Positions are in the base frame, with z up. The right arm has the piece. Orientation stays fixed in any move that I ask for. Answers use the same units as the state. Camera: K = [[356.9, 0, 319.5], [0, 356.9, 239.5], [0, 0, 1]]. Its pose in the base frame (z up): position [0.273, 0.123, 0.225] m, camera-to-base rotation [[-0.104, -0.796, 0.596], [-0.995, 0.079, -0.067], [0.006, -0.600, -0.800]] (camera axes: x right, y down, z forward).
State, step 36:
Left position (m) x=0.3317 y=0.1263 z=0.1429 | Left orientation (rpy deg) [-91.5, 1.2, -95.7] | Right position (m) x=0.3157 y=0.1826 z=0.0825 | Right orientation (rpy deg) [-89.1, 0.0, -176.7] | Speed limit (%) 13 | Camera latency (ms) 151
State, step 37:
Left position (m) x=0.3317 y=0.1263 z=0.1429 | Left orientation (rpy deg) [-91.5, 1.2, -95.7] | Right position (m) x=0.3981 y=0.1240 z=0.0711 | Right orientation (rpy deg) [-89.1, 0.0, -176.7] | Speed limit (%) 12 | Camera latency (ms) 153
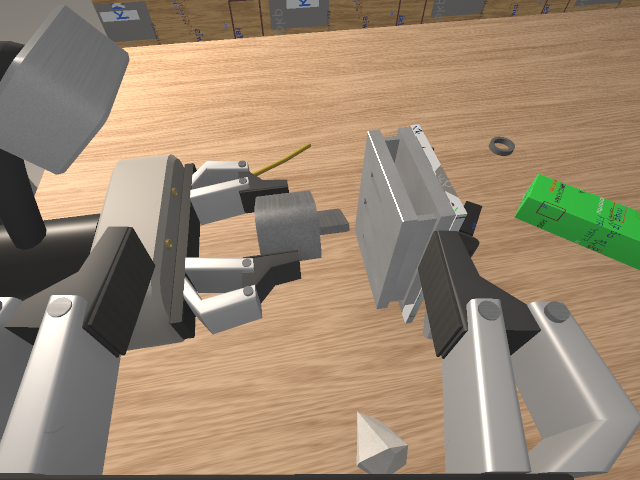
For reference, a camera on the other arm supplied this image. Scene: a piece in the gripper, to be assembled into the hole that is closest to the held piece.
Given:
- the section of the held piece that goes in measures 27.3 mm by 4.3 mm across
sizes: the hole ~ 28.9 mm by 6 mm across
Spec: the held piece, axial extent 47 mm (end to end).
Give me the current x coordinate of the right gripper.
0.3981 m
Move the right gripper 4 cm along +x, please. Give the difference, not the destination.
x=0.0400 y=0.0000 z=0.0000
